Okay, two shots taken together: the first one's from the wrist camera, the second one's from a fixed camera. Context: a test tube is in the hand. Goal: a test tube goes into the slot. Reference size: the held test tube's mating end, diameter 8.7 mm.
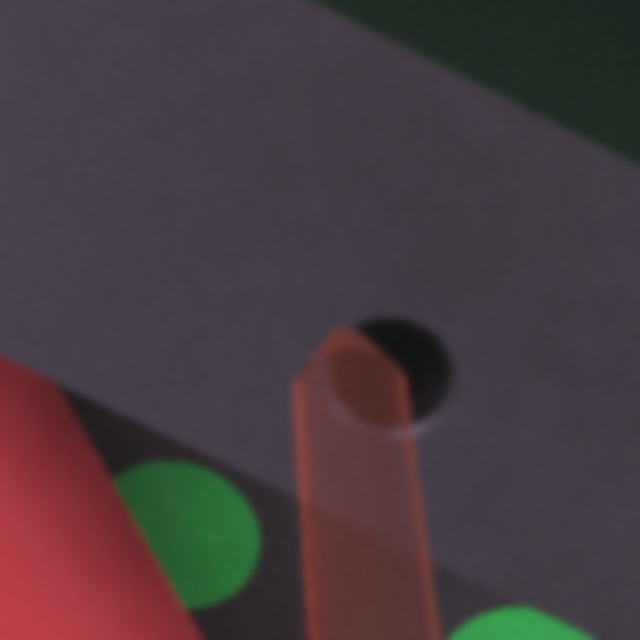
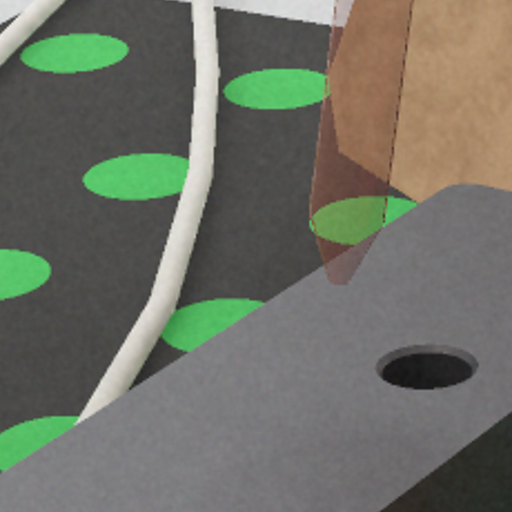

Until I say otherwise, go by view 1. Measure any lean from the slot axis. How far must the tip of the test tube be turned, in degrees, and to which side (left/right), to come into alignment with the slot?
10 degrees, right
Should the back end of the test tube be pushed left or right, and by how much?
Left, 10°
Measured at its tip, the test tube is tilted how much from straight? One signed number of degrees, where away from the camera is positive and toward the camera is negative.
-7°
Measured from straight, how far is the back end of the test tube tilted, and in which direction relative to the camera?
7°, away from the camera
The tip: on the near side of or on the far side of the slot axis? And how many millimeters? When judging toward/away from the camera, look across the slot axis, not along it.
near side, 8.9 mm
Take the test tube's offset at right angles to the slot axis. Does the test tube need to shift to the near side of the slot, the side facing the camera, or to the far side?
far
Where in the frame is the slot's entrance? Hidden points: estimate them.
x=389, y=379
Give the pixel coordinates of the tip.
x=343, y=338
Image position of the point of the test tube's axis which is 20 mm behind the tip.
x=359, y=489
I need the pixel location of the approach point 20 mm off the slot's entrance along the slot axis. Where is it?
x=369, y=491
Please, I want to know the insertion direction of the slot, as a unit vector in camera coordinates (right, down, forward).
[0.16, -0.53, 0.83]
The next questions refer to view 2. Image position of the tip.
x=338, y=282
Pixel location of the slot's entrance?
x=426, y=366
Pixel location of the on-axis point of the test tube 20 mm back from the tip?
x=359, y=114
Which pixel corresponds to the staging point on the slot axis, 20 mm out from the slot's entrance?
x=421, y=209
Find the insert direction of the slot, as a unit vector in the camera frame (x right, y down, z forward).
[0.05, 0.91, 0.42]
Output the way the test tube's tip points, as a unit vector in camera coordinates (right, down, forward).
[-0.12, 0.95, 0.29]
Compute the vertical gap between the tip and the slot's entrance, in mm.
11.9 mm
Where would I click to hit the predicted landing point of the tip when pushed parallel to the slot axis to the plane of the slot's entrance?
x=342, y=375
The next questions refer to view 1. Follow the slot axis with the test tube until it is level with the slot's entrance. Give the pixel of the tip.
x=357, y=277
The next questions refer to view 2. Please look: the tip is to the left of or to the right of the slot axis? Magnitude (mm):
left, 9.8 mm
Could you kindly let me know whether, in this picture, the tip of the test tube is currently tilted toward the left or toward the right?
The tip is tilted toward the left.
